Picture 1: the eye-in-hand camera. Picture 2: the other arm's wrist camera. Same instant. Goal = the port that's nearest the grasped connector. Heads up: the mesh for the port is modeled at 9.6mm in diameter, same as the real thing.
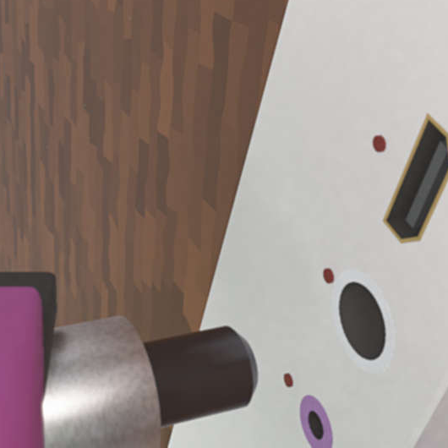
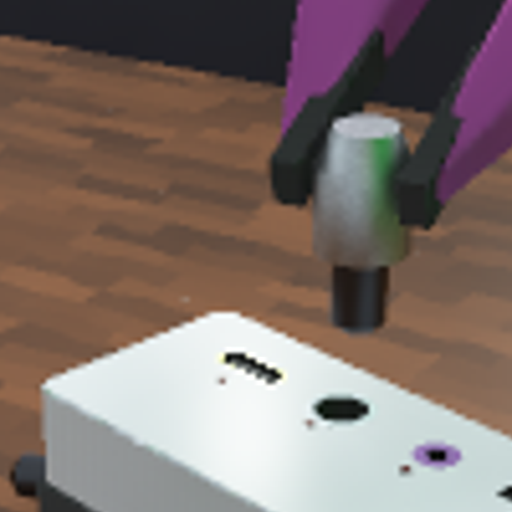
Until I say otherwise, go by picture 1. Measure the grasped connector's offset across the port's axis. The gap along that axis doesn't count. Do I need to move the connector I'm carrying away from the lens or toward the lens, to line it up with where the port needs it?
I need to move it toward the lens.
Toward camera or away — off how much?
1.3 mm away from the camera.
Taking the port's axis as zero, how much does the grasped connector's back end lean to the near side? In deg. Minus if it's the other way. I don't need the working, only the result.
0
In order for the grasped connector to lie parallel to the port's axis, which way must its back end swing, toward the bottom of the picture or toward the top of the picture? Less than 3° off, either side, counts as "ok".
ok
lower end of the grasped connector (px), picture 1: (244, 363)
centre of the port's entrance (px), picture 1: (361, 320)
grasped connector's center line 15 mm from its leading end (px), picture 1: (123, 390)
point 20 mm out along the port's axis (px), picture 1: (213, 352)
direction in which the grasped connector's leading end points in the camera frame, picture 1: [0.94, -0.11, 0.33]
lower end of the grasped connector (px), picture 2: (357, 326)
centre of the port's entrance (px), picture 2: (341, 409)
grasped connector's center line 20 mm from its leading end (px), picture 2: (363, 212)
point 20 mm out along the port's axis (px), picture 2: (345, 302)
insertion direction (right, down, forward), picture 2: [0.02, 0.84, 0.55]
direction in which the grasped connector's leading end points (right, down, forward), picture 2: [0.02, 0.84, 0.55]
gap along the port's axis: 16.0 mm
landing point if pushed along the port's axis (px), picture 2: (353, 412)
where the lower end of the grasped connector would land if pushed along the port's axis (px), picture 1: (360, 337)
